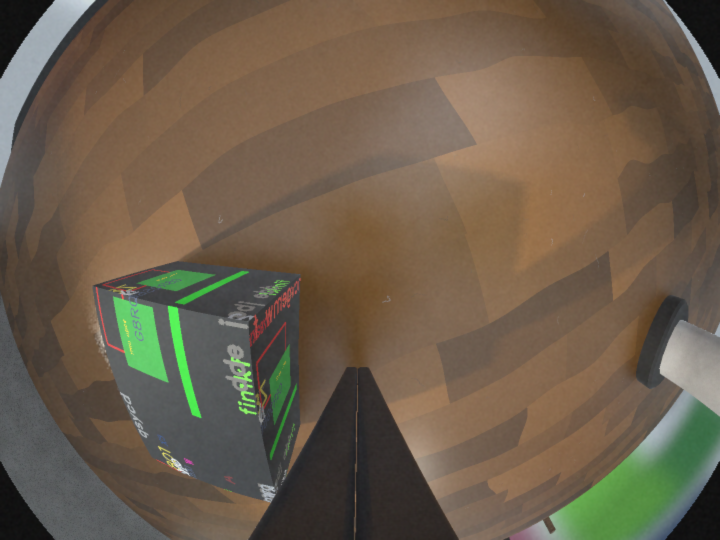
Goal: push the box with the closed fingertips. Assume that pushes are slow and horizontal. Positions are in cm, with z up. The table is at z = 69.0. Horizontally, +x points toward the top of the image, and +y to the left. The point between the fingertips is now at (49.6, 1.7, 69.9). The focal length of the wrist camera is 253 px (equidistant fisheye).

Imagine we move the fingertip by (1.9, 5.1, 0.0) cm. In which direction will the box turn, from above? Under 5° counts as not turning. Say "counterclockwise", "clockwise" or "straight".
counterclockwise
